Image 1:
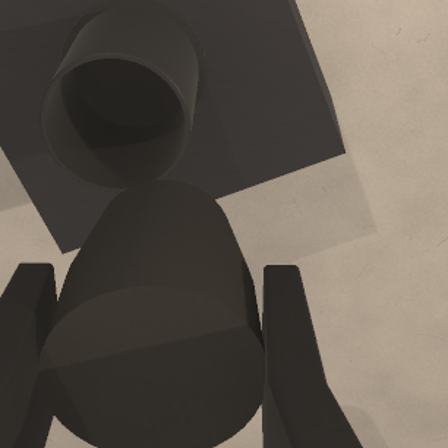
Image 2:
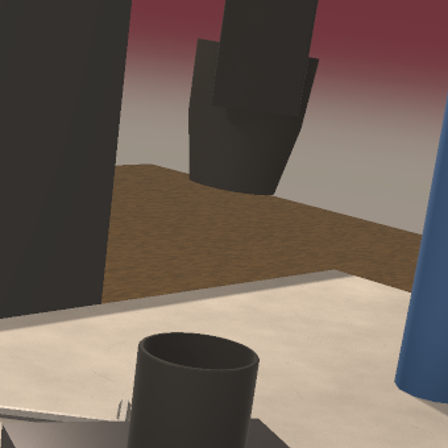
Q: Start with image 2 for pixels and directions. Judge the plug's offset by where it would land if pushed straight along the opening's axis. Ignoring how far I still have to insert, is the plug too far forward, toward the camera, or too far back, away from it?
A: It's too far back.
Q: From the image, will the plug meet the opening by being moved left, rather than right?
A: Yes
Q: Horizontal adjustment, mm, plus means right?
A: -2.8 mm
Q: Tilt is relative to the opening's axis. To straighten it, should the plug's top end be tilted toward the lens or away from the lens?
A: Toward the lens, 2 degrees.
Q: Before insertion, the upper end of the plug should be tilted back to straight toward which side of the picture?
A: Left
